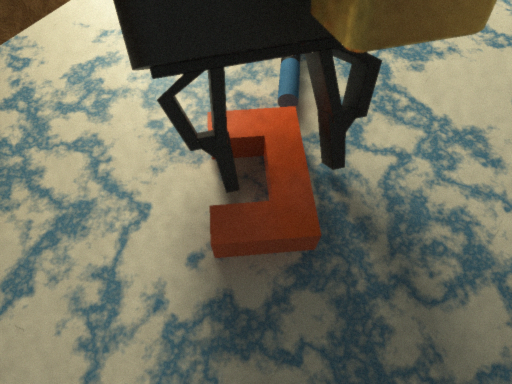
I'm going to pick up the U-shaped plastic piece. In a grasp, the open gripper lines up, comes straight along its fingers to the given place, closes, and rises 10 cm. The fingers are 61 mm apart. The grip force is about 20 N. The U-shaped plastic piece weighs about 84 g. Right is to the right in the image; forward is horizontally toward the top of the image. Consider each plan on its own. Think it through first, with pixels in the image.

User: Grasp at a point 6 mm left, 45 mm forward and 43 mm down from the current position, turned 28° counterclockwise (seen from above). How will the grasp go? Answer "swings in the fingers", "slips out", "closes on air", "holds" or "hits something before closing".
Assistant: Open fingertips: [241, 178] and [294, 138]
Their height above the table: -32 mm
Way in: a finger hits the U-shaped plastic piece at [208, 117].
Answer: hits something before closing

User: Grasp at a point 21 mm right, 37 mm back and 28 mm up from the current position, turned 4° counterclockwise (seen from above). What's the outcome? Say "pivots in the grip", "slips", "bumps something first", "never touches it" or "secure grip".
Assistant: Open fingertips: [274, 223] and [380, 190]
Their height above the table: 38 mm
Way in: clear.
Between the pads: nothing. They close 12 mm short of it.
Answer: never touches it

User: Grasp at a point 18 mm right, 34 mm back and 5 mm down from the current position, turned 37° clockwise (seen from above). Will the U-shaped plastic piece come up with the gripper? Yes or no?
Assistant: Open fingertips: [267, 208] and [361, 244]
Their height above the table: 6 mm
Way in: a finger hits the U-shaped plastic piece at [272, 157].
Answer: No
